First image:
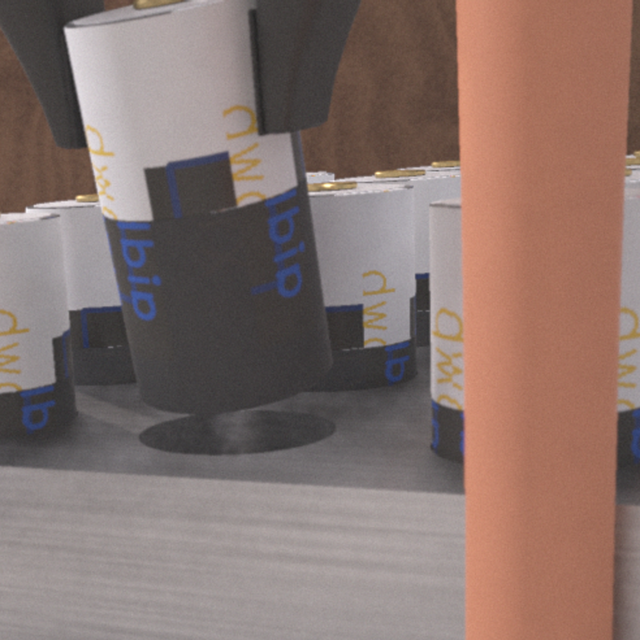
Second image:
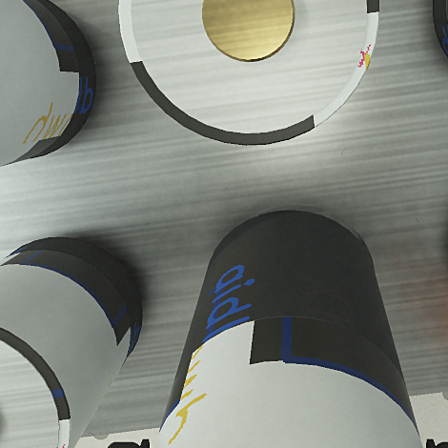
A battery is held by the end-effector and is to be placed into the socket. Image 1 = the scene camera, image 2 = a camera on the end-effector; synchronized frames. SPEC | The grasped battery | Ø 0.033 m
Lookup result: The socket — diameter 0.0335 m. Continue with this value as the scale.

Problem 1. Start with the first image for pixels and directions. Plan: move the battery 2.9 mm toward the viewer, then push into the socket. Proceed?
Not yet. Tilt the battery's tail end 6 deg to the right and 9 deg away from the viewer, pivoting on its tip. Then make that move, and guide it straight in.
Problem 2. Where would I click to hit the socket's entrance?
(237, 431)
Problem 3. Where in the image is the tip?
(235, 377)
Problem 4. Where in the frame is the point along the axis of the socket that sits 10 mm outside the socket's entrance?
(234, 373)
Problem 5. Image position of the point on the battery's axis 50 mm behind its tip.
(183, 77)
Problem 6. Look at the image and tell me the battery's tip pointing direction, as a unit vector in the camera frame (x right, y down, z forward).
[0.19, 0.90, 0.39]
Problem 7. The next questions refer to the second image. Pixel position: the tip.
(290, 285)
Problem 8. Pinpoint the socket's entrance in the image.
(296, 281)
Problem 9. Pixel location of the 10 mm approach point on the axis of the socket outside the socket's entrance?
(297, 300)
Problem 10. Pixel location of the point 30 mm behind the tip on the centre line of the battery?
(289, 405)
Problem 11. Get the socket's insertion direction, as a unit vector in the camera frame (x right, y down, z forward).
[0.00, -0.17, 0.99]
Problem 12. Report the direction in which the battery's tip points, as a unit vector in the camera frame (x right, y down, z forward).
[0.01, -0.36, 0.93]
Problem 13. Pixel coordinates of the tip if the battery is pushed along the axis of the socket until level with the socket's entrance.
(290, 270)
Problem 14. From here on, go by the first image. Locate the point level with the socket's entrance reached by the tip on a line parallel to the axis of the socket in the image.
(237, 427)
